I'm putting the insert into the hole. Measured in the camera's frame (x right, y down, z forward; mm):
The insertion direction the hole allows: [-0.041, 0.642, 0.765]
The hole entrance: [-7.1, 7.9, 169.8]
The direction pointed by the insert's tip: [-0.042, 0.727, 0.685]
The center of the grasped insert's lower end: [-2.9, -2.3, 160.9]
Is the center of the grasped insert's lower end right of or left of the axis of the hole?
Right

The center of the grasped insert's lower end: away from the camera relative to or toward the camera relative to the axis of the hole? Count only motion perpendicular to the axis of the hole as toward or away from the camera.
Away

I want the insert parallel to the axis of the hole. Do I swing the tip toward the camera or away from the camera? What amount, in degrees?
7° away
